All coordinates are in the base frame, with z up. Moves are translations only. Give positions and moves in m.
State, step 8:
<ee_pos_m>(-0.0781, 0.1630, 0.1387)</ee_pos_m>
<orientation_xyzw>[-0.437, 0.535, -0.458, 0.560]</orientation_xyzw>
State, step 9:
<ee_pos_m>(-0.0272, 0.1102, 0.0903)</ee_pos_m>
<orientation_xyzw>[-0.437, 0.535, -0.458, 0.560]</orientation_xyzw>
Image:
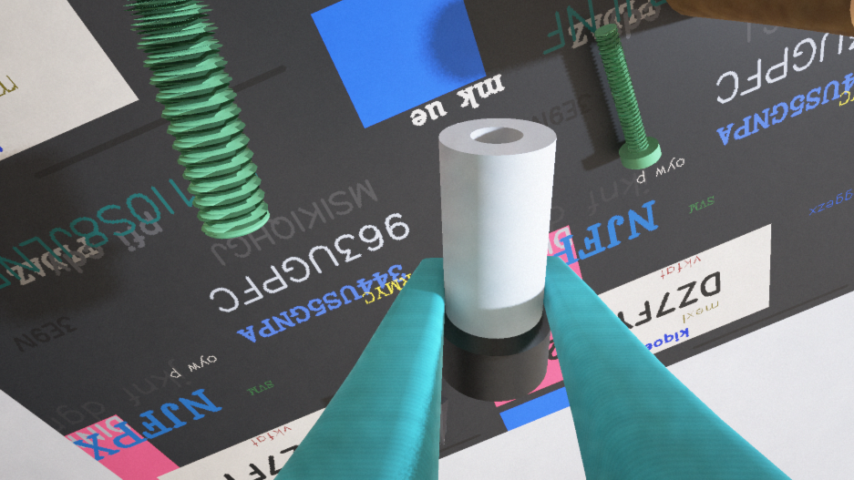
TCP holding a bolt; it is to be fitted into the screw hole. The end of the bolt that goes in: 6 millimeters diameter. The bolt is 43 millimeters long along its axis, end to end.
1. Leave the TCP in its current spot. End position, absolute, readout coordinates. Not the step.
(-0.0272, 0.1102, 0.0903)
